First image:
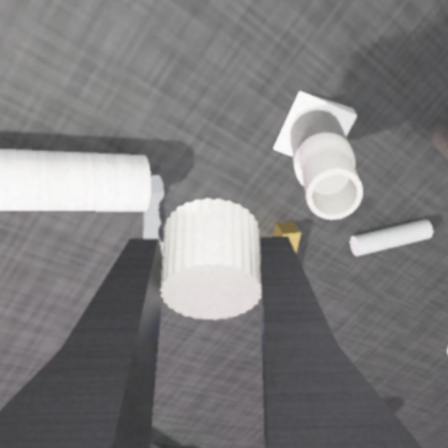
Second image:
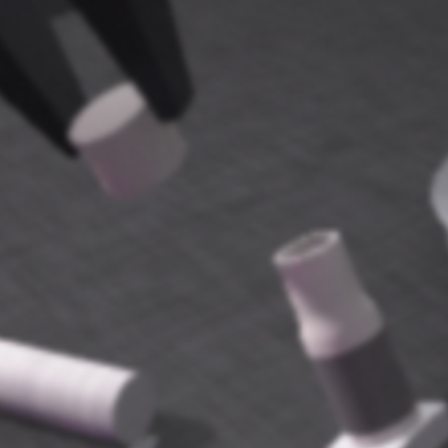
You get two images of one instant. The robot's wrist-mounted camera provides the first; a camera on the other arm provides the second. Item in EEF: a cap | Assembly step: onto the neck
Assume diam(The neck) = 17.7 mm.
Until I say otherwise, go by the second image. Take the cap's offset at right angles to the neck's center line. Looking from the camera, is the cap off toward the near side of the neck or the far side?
Far side

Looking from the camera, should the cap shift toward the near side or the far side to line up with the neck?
Near side

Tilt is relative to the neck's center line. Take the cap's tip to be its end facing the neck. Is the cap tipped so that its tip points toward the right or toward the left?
Its tip points toward the right.

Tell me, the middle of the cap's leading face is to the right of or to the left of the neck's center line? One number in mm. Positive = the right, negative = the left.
-29.9

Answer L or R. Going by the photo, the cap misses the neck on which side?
L

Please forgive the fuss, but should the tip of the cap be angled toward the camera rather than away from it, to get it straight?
Yes

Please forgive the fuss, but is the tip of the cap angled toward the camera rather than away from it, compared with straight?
No
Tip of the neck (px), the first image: (334, 195)
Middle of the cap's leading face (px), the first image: (211, 230)
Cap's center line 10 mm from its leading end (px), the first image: (211, 261)
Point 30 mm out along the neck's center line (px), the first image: (350, 245)
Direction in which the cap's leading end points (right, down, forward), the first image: [-0.04, -0.81, 0.58]
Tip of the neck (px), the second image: (306, 246)
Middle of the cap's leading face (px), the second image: (147, 168)
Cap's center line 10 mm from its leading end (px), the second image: (128, 140)
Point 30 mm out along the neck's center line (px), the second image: (260, 139)
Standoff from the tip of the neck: 31.1 mm
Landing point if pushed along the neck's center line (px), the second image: (193, 272)
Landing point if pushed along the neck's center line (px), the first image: (215, 179)
